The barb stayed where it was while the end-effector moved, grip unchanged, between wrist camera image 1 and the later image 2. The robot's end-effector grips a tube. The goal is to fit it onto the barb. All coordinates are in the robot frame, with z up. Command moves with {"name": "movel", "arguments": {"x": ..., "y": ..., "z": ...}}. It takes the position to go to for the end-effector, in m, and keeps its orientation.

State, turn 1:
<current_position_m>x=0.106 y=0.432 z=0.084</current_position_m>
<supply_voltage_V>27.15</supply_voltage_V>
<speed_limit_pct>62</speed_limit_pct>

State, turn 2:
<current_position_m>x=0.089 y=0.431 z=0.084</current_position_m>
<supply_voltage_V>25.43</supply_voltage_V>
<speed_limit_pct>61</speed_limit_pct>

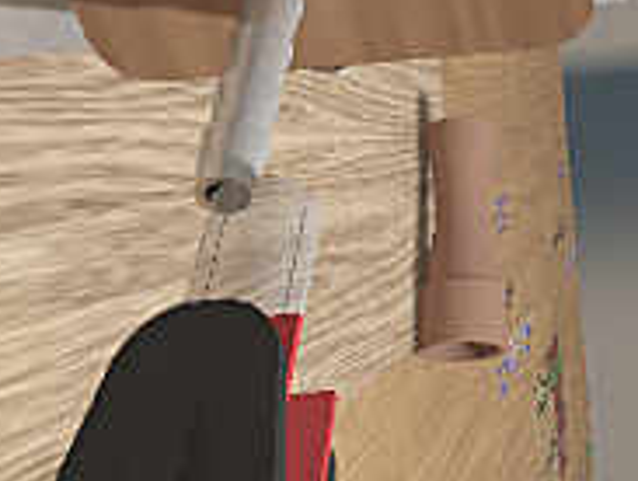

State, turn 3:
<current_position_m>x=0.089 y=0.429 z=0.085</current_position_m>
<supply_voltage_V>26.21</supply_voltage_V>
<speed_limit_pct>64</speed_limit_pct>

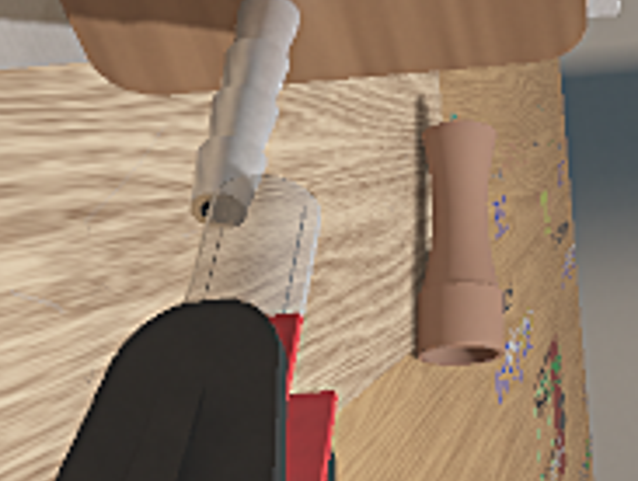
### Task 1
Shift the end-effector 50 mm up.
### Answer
{"name": "movel", "arguments": {"x": 0.089, "y": 0.429, "z": 0.135}}
